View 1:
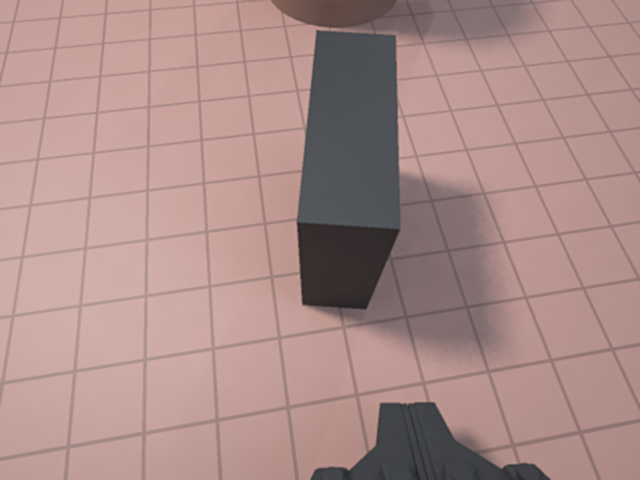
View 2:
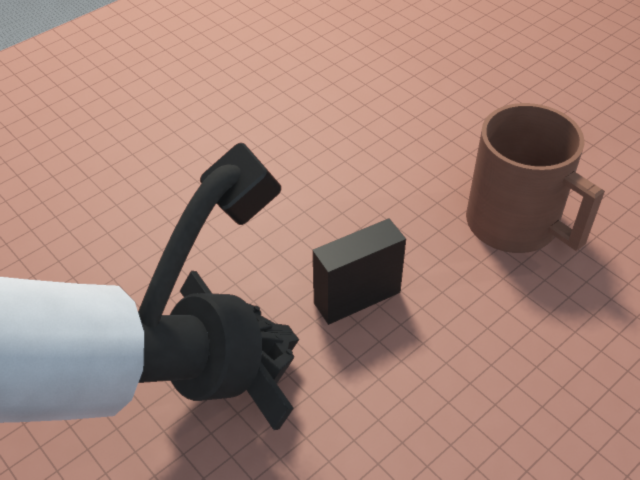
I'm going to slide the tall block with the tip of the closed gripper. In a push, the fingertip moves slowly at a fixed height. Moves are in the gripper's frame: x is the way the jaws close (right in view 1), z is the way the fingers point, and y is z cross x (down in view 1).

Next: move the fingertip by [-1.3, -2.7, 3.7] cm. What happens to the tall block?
It slides along with almost no turn.
